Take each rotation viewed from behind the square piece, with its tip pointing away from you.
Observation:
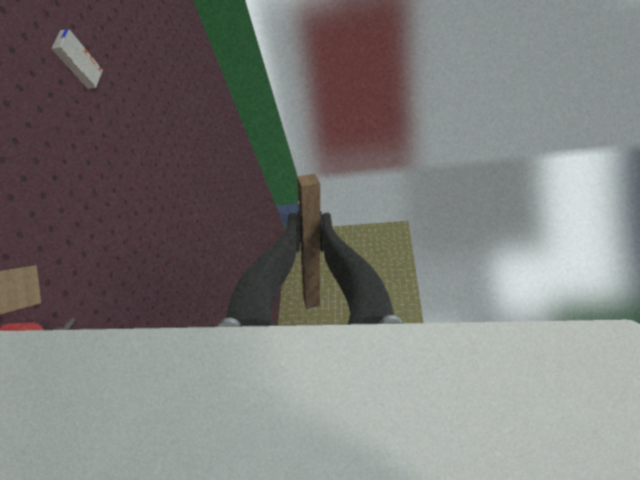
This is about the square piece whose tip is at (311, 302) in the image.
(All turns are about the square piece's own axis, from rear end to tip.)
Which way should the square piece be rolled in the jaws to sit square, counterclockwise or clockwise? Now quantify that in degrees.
clockwise, 14.5°
